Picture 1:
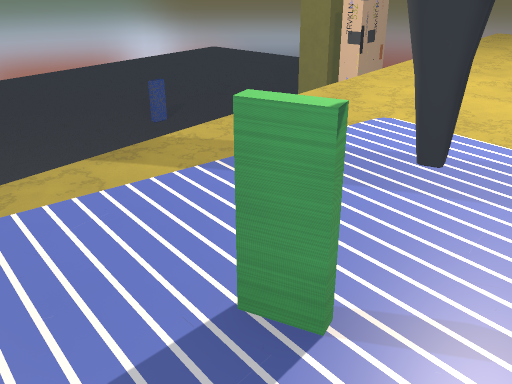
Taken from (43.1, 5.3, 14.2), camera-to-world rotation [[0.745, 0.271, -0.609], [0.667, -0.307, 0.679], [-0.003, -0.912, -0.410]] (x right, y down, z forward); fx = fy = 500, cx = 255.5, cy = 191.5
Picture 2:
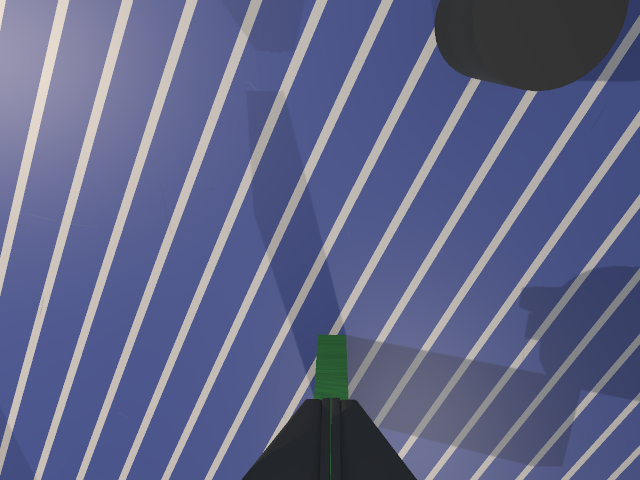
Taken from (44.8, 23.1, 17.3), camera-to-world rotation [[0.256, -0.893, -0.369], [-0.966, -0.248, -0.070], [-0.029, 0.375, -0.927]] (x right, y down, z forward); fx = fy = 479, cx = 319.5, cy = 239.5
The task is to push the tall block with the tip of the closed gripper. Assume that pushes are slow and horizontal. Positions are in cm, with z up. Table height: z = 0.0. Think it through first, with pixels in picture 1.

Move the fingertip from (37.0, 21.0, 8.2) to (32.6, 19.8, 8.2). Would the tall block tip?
Center of mass: (286, 216)
Path: (431, 162) to (307, 143)
The push is 8.2 cm up, and the edge of the base is 2.1 cm past the center of mass.
Tipping takes table friction over about 0.3, and most tables have more.
Answer: Yes
